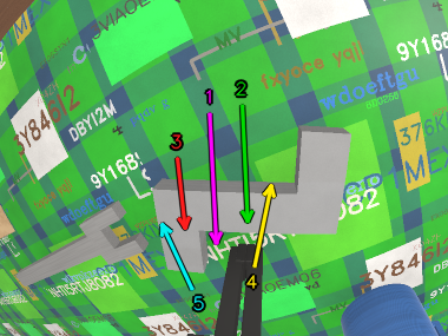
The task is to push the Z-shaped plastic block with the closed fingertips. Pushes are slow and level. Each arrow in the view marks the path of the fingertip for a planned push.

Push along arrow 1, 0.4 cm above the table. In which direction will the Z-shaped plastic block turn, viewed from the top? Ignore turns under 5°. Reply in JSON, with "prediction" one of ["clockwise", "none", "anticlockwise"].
{"prediction": "anticlockwise"}
